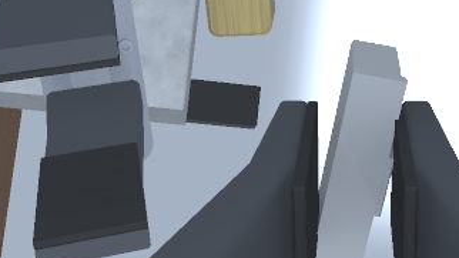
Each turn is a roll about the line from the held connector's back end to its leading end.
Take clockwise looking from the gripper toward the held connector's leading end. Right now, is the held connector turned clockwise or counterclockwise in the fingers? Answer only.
Clockwise
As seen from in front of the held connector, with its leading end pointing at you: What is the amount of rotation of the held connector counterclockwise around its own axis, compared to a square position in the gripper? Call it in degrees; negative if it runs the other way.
12
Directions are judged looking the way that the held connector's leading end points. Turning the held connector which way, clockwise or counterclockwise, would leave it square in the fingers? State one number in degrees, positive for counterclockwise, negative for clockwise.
12
